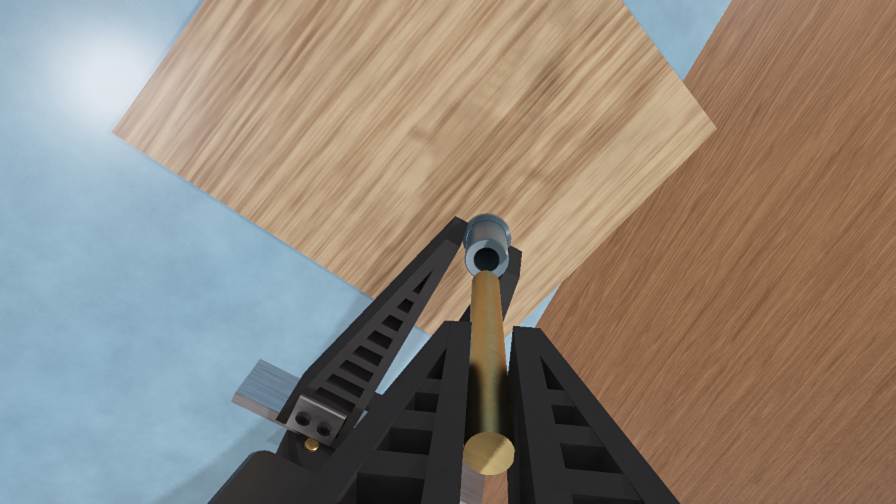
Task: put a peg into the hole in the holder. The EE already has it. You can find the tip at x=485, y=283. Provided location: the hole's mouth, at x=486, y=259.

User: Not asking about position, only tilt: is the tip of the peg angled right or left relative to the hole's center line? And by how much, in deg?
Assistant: left, 1°
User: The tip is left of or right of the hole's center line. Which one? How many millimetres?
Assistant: left, 0.2 mm
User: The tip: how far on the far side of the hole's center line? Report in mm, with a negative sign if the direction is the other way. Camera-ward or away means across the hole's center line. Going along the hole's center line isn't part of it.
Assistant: 2.4
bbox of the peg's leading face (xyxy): [471, 270, 499, 296]
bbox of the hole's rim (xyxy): [473, 247, 499, 272]
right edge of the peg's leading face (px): x=499, y=283
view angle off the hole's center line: 18°
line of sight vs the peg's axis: 21°
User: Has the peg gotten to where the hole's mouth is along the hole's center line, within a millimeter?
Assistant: no
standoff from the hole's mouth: 11.2 mm
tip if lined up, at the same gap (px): x=486, y=274
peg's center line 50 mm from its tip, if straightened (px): x=483, y=398
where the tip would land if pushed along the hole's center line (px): x=485, y=268
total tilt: 1°
